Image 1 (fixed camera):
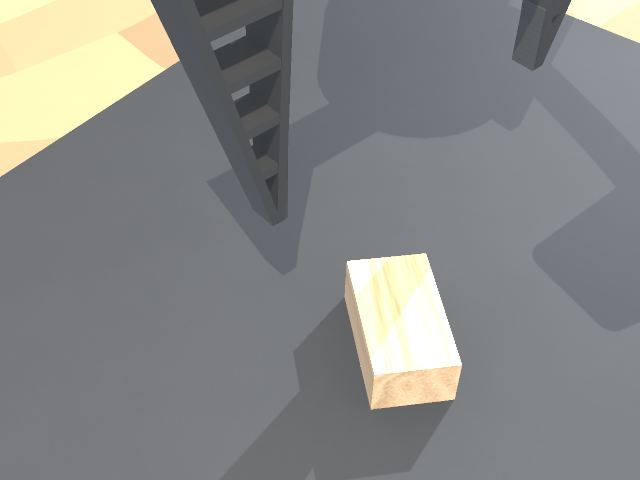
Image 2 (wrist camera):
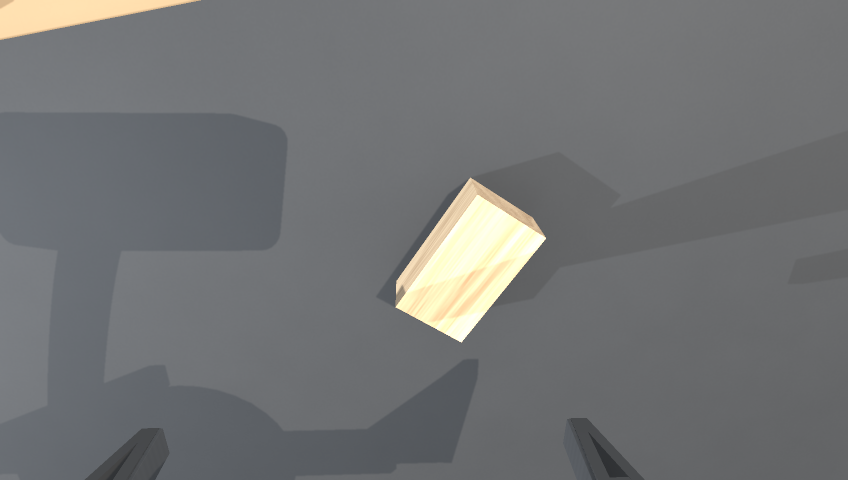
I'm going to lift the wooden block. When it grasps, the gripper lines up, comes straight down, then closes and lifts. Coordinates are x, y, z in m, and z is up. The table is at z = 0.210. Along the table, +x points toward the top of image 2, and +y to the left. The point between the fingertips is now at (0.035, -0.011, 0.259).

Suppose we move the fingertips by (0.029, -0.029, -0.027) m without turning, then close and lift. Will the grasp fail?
Yes

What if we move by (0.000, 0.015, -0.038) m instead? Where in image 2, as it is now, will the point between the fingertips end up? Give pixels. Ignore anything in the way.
(330, 344)

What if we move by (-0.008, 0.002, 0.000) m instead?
(361, 459)

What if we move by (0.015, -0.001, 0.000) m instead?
(369, 386)

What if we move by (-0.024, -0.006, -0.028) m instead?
(395, 424)
